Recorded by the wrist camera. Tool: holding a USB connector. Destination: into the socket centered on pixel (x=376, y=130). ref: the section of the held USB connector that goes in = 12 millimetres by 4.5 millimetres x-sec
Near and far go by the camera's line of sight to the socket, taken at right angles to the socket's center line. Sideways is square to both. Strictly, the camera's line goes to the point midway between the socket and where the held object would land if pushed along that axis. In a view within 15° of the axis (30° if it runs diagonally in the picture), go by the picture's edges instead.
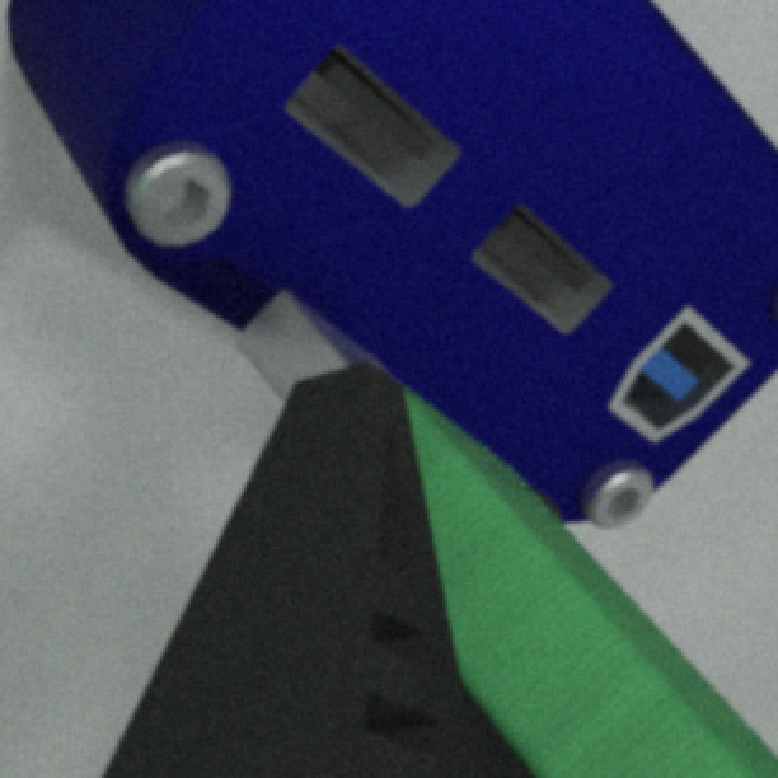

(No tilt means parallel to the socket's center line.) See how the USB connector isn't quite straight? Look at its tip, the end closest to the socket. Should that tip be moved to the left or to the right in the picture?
Right
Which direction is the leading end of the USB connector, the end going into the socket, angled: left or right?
left
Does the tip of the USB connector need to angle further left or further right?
Further right
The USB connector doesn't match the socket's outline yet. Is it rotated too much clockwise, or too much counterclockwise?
It's rotated too much clockwise.
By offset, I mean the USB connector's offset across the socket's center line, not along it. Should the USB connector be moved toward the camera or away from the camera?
toward the camera
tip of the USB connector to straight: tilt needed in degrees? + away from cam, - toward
+7°
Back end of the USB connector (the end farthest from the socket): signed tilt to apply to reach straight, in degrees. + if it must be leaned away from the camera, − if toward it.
-7°
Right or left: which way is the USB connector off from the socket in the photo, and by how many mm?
Left, 11.8 mm
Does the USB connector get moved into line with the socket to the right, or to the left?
right
